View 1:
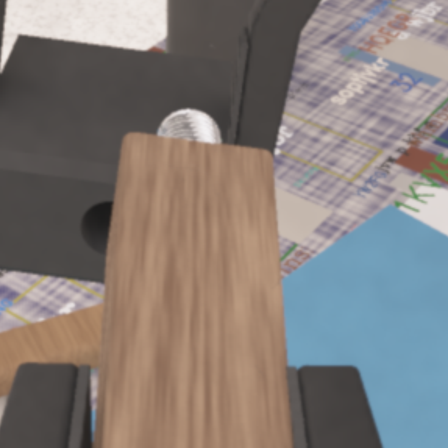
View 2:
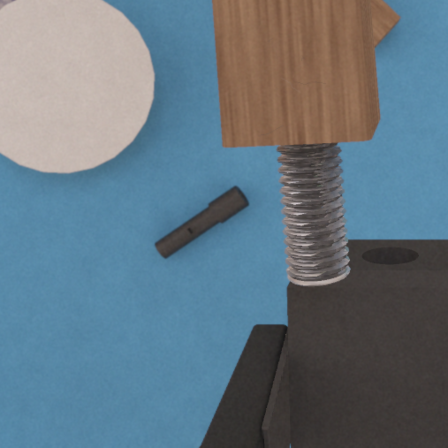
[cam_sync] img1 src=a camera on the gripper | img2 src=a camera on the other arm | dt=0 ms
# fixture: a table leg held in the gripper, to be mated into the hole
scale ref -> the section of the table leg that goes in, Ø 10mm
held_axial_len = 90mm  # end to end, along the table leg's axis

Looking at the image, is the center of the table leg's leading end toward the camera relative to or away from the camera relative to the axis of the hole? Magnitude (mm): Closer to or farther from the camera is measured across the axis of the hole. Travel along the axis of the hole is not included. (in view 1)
toward, 21 mm

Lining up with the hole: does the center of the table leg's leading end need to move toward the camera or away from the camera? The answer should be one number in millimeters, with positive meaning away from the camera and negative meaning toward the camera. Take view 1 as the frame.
21

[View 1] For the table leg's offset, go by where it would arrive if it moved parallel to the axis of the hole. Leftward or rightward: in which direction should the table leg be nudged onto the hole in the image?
Leftward

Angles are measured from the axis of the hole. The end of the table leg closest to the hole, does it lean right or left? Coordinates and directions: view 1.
It leans left.

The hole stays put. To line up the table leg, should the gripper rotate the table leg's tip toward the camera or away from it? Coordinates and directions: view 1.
Rotate the tip 2.1° toward the camera.

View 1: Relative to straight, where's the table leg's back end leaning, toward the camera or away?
It's leaning toward the camera.
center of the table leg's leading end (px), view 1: (188, 136)
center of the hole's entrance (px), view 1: (112, 228)
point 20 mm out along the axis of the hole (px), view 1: (97, 298)
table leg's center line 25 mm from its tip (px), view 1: (188, 215)
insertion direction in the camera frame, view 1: [0.08, -0.40, 0.91]
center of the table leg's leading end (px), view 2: (318, 275)
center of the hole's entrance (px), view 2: (390, 255)
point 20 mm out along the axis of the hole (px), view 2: (389, 147)
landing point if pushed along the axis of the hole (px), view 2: (319, 295)
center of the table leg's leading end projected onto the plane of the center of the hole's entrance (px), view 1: (189, 127)

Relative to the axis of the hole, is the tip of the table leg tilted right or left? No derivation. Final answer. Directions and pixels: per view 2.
right
